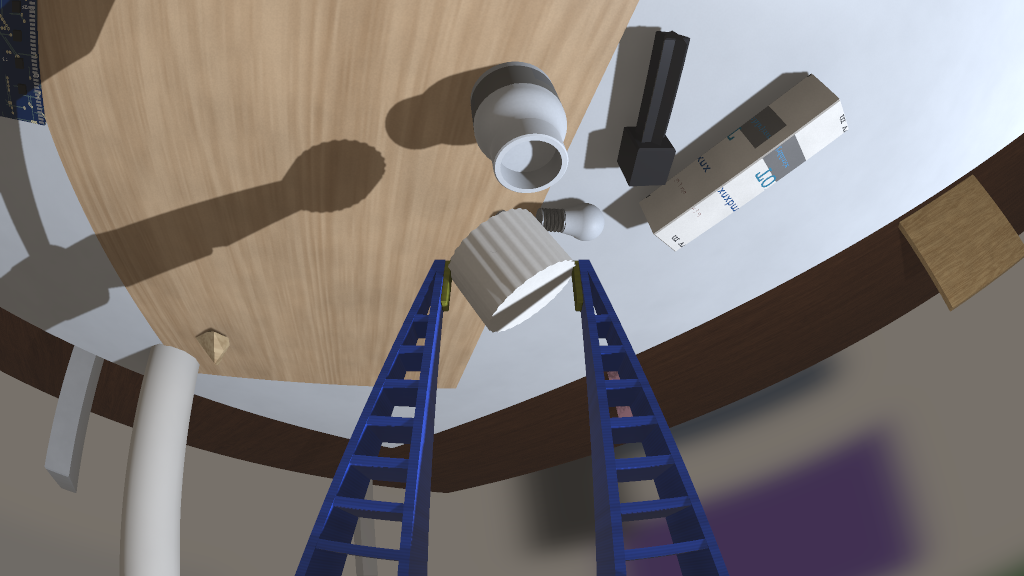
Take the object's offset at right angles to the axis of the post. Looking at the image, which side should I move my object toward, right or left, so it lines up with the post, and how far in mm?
Right, 17.1 mm

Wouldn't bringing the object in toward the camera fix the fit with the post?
Yes

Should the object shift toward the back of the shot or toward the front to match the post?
Toward the front

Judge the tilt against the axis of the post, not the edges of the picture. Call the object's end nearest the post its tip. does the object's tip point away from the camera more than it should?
no

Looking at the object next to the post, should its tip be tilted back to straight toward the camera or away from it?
Its tip should be tilted back away from the camera.

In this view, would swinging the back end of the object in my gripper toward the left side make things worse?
No

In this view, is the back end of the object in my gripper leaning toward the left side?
No

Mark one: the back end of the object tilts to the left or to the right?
right
